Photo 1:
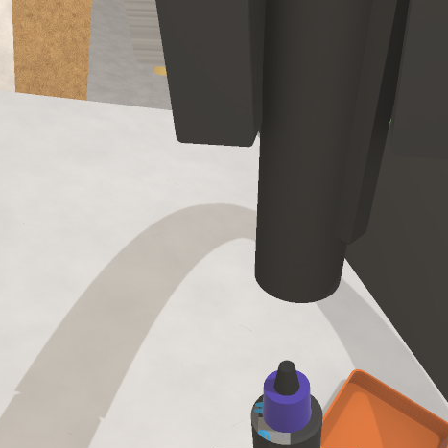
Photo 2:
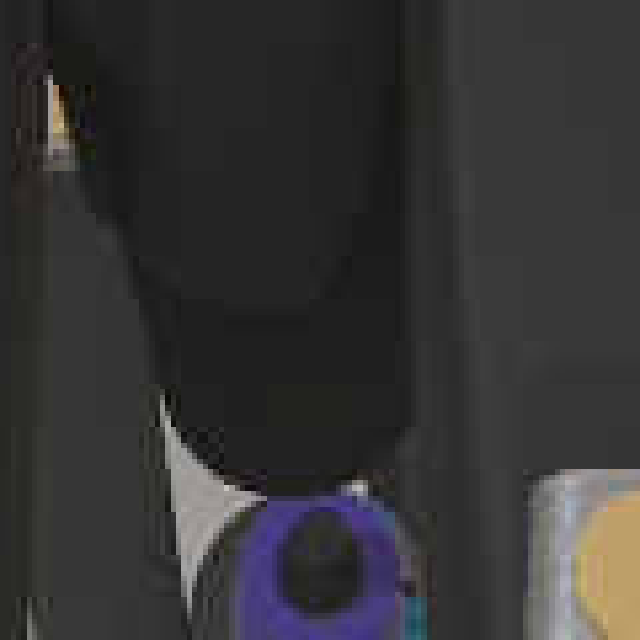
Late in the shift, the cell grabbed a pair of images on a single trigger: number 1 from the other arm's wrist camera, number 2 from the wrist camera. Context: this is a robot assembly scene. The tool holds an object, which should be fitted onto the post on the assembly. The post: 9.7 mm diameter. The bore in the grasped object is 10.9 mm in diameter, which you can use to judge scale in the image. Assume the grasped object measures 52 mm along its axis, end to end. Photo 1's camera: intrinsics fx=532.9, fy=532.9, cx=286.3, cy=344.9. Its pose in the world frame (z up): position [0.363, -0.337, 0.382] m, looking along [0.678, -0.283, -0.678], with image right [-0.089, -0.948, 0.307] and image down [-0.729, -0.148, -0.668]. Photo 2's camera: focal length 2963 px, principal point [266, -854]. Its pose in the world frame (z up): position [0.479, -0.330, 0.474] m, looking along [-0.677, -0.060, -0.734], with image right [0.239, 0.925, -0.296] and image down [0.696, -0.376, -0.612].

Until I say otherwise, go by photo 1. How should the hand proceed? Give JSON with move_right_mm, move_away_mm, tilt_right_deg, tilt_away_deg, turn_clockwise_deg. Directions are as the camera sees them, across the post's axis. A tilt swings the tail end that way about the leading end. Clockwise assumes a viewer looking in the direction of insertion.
{"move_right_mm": -1.6, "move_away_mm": 1.4, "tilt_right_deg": -4, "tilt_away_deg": 0, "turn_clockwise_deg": 0}

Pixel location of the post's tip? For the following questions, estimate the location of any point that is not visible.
[286, 366]

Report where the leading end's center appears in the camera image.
[297, 276]

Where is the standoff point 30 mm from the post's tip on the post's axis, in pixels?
[286, 221]

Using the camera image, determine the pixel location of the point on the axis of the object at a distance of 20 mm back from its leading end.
[312, 147]

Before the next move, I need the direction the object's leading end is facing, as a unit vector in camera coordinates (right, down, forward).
[-0.08, 0.70, 0.71]

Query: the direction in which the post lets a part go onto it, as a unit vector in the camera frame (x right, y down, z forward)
[0.00, 0.70, 0.71]

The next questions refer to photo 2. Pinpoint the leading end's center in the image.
[293, 359]

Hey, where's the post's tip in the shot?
[321, 535]

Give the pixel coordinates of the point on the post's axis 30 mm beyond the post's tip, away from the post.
[335, 316]

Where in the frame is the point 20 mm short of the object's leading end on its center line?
[264, 185]

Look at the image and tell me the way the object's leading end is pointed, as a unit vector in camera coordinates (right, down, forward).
[0.07, 0.67, 0.74]

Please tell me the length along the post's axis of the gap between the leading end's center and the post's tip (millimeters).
21.5

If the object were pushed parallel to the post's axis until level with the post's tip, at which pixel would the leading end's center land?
[287, 511]

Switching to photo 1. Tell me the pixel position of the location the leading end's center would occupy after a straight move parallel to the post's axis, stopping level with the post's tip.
[295, 372]

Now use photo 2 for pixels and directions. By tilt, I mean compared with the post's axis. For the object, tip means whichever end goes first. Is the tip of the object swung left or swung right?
It's swung right.

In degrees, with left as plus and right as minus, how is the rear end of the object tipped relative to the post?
+4°

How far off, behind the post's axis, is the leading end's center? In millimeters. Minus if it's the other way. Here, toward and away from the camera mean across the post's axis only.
1.1
